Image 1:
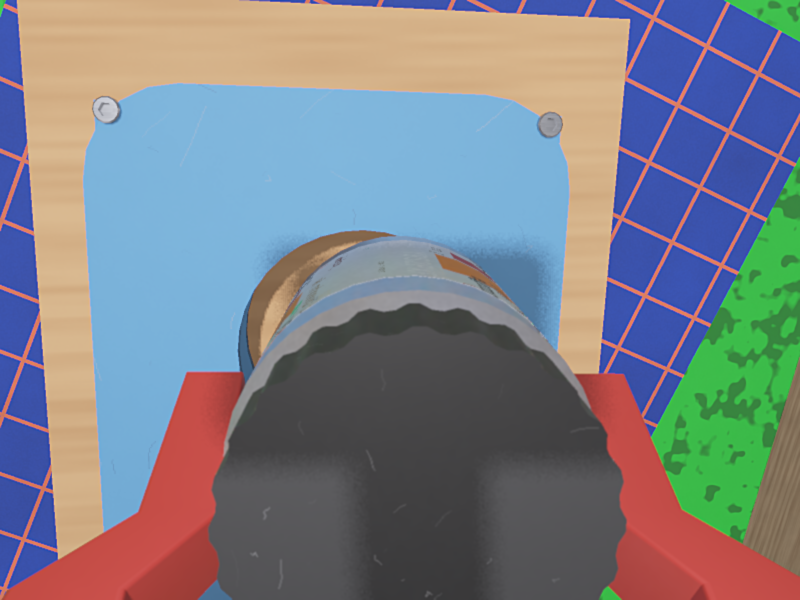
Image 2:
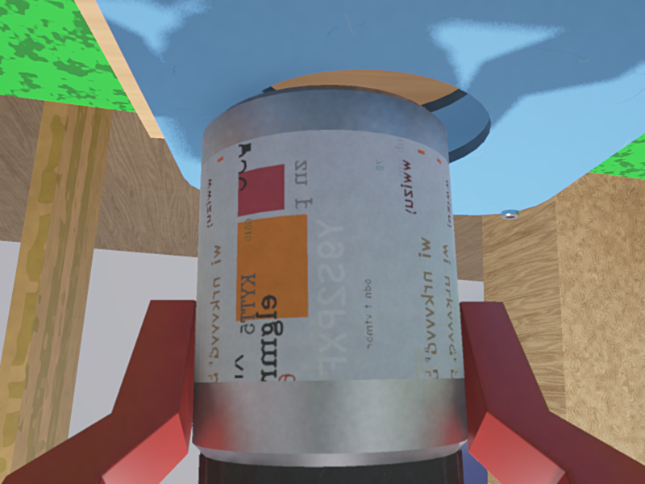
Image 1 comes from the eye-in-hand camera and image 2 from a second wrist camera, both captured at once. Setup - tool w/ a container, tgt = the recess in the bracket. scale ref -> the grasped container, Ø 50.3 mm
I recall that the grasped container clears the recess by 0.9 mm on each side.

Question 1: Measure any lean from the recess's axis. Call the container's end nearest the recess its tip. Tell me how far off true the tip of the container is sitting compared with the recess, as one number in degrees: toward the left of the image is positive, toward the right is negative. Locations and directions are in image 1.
-3°
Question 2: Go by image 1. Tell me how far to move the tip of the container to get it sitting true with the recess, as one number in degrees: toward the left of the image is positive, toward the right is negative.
3°
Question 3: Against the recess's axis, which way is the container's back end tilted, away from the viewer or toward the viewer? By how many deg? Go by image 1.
1 deg toward
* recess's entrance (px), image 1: [361, 351]
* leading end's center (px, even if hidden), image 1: [398, 352]
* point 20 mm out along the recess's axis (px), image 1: [365, 380]
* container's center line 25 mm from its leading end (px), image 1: [403, 390]
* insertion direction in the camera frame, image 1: [-0.09, -0.21, 0.97]
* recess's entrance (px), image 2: [362, 133]
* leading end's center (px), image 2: [324, 138]
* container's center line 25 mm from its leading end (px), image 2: [326, 255]
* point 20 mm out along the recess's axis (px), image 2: [359, 225]
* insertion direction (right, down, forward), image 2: [0.04, -0.97, 0.23]
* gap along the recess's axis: 2 mm
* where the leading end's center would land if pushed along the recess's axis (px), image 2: [324, 132]
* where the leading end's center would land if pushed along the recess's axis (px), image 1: [398, 350]
